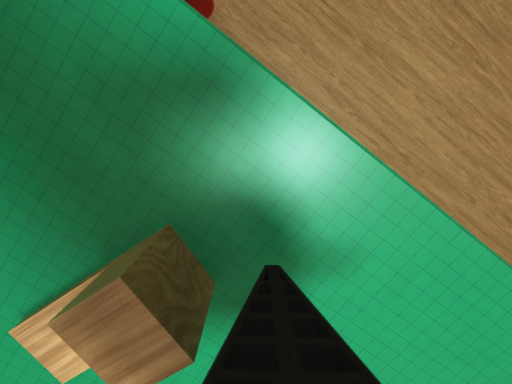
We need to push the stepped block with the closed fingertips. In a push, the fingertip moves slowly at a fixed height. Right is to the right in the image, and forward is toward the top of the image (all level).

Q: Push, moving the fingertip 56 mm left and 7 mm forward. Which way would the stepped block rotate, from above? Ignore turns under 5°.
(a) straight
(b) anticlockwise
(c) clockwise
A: b

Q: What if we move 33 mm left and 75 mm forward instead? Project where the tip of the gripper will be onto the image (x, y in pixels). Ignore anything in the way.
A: [202, 127]

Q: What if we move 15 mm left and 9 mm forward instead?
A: [242, 260]

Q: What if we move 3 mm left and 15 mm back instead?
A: [264, 301]
